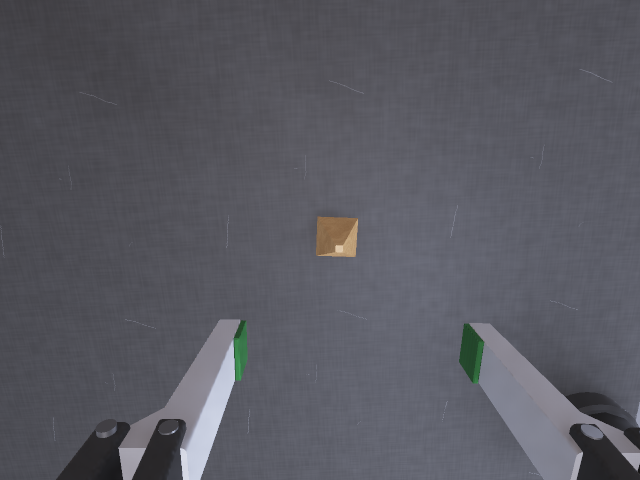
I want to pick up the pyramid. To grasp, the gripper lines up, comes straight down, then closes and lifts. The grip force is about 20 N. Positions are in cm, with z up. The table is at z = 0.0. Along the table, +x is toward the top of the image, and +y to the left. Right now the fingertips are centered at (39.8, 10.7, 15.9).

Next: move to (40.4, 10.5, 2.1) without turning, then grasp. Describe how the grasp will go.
It's held firmly, and lifts cleanly.

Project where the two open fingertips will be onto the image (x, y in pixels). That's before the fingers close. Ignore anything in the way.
(281, 240) and (396, 242)
